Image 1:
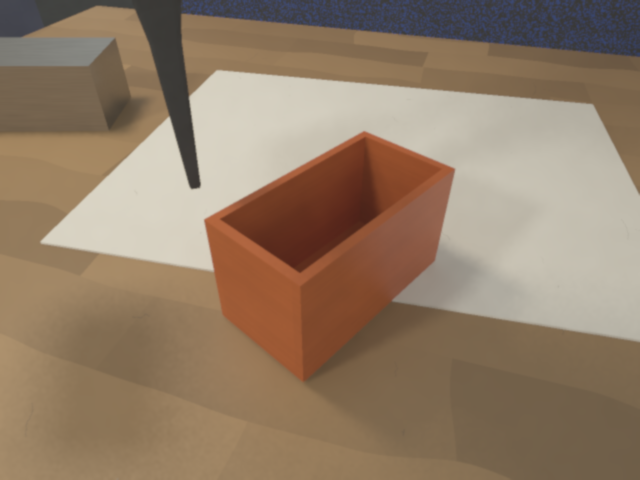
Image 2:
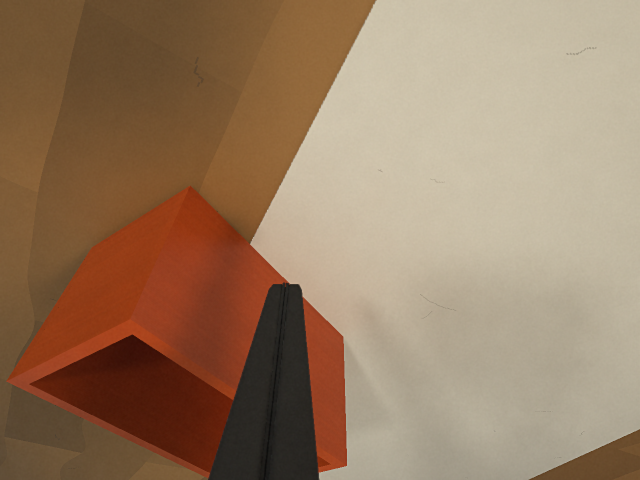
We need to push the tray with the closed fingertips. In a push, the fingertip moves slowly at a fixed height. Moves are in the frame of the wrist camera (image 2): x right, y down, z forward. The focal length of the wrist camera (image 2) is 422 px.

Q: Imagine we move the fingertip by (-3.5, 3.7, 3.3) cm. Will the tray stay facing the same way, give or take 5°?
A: No

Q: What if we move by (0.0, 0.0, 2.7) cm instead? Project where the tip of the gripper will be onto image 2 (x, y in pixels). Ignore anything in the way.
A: (293, 279)

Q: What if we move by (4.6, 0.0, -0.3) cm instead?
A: (492, 291)

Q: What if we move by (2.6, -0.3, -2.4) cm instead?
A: (426, 286)

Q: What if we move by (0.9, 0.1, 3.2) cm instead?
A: (325, 281)

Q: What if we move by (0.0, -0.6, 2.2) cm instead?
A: (292, 260)

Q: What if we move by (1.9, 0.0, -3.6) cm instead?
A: (402, 319)

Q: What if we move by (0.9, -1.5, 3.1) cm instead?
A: (325, 228)
